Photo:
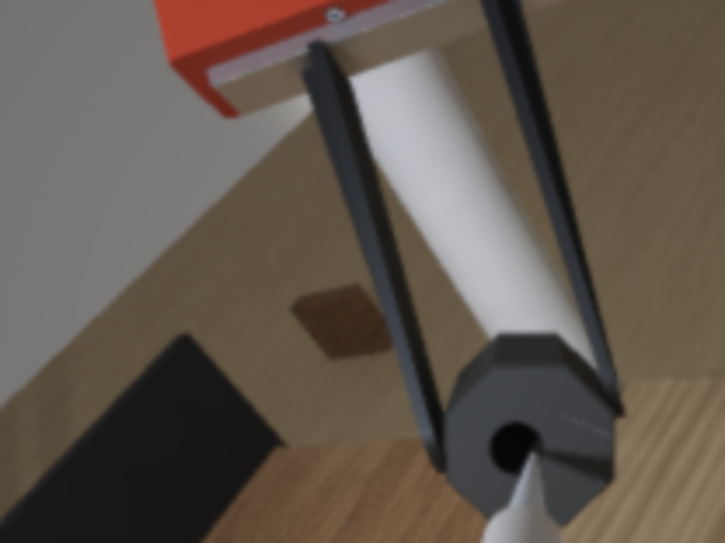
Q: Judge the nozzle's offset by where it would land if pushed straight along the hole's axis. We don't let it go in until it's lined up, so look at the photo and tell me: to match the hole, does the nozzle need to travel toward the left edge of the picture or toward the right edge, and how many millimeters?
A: Toward the left edge, 4.3 mm
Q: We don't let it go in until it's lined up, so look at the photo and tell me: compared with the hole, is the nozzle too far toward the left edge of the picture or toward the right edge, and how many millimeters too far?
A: Toward the right edge, 4.3 mm
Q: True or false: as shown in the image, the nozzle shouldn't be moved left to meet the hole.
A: False
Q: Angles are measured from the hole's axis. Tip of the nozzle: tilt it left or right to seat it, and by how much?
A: Left by 2.9°
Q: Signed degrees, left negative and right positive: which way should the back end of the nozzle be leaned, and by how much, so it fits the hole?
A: +2.9°
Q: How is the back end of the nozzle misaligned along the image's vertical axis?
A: Tilted down
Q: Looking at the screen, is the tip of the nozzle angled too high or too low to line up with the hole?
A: Too high
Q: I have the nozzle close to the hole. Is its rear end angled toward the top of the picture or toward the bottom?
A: Bottom
